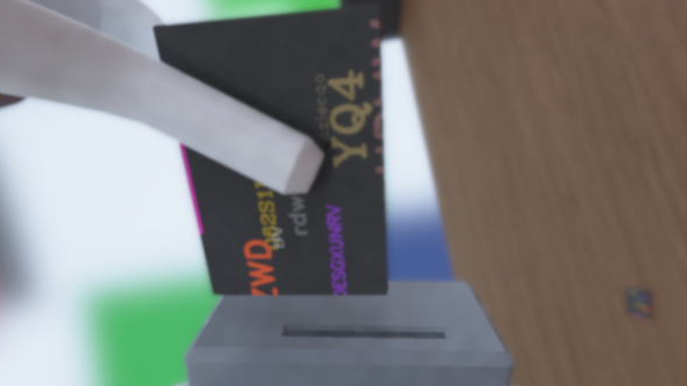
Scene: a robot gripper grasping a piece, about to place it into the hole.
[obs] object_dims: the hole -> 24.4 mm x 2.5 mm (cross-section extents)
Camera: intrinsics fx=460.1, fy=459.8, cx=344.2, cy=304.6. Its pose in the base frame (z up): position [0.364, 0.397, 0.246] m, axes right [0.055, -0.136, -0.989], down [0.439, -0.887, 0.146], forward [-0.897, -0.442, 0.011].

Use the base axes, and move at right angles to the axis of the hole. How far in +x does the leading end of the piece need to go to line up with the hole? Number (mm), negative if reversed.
-4.1
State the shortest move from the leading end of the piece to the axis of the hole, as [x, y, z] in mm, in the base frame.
[-4.1, -1.4, -9.6]
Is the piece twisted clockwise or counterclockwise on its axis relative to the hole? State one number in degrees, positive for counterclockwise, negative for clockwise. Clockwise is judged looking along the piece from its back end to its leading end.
-7.0
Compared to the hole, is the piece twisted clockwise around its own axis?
yes
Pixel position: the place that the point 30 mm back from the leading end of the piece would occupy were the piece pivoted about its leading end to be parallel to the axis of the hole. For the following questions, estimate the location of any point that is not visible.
[288, 37]
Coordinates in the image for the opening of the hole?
[366, 331]
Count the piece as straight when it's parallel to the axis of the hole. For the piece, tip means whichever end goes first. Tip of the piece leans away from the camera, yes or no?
Yes
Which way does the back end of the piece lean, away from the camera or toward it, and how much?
Toward the camera, 1.5 degrees.
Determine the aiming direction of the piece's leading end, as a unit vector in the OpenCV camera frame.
[0.07, 0.88, 0.46]
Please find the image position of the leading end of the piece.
[299, 292]
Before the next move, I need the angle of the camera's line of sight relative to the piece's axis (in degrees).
64.6 deg
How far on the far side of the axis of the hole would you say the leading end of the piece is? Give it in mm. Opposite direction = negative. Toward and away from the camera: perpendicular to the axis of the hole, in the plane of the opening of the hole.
-4.4
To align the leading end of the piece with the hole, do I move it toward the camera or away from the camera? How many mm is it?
away, 4.4 mm
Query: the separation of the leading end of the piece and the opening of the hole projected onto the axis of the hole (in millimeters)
8.7 mm
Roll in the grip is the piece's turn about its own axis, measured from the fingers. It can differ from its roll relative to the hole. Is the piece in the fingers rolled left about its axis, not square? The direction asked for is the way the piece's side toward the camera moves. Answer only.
yes
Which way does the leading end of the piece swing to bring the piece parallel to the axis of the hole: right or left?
left
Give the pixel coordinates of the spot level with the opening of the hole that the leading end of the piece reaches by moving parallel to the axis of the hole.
[301, 346]
